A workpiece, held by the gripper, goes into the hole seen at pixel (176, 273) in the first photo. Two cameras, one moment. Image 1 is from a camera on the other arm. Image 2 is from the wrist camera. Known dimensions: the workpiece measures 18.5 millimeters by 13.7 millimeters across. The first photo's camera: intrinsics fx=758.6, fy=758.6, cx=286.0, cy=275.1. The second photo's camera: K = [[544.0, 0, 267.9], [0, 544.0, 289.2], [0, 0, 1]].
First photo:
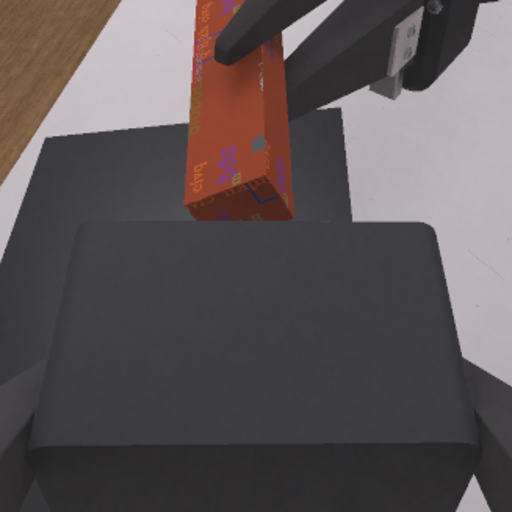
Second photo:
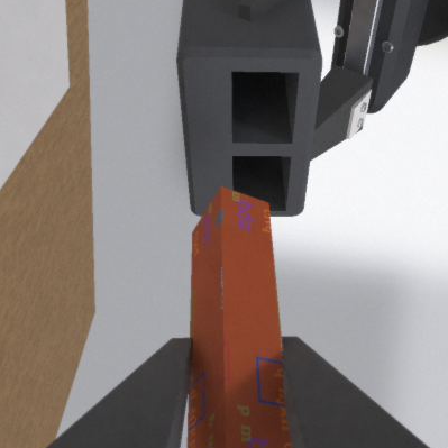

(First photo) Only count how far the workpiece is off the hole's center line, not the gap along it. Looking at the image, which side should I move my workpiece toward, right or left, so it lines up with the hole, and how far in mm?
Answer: Left, 11.3 mm
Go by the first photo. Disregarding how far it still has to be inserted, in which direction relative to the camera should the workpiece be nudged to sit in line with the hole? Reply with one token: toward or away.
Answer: toward
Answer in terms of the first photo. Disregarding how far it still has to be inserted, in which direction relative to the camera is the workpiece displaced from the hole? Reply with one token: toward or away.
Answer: away
